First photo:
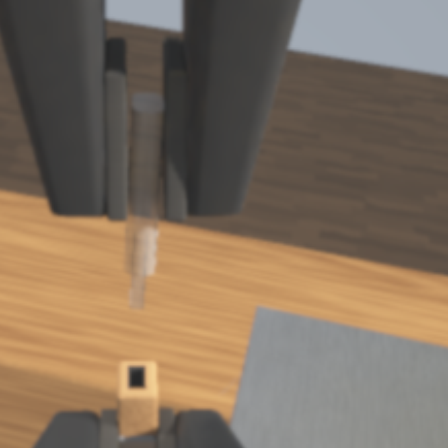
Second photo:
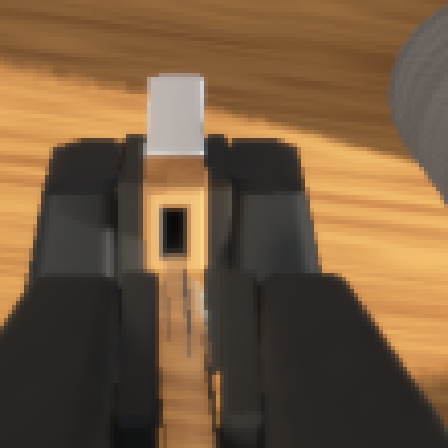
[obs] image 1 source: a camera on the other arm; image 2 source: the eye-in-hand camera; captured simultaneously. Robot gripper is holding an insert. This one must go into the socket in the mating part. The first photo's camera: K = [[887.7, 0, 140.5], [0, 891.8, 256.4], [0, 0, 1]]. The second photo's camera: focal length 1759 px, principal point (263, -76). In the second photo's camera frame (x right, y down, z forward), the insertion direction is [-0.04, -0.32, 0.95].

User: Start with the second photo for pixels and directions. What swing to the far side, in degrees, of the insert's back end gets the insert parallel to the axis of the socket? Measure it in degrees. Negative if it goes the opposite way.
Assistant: -1
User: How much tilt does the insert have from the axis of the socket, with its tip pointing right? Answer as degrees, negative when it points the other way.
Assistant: -3
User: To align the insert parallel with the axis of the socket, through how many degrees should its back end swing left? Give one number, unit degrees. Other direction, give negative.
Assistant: 3
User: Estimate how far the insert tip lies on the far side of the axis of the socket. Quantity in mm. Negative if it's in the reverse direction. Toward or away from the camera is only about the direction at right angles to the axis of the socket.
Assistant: -2.0
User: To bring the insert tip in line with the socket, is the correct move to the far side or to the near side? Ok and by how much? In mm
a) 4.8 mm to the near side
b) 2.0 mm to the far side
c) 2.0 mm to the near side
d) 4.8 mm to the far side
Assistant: b
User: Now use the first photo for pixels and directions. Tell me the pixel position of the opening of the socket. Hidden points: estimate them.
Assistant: (136, 377)
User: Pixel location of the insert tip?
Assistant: (136, 300)
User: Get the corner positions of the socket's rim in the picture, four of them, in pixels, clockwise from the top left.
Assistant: (129, 366), (144, 366), (144, 387), (129, 387)
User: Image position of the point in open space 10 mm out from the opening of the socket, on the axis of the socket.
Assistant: (136, 312)
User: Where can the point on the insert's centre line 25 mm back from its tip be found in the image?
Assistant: (148, 115)
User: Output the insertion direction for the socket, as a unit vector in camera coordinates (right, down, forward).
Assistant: [0.00, 0.88, 0.48]
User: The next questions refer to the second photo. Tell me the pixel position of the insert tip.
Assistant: (174, 274)
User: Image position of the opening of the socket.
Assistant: (174, 231)
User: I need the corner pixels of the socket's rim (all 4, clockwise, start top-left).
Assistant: (162, 207), (186, 207), (186, 256), (162, 256)
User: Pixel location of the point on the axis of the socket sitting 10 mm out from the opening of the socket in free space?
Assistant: (173, 294)
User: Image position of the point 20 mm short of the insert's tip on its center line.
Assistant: (189, 433)
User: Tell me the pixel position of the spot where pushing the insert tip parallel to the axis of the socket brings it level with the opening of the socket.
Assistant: (175, 210)
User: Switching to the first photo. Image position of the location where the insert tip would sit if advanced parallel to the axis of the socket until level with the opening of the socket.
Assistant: (137, 367)
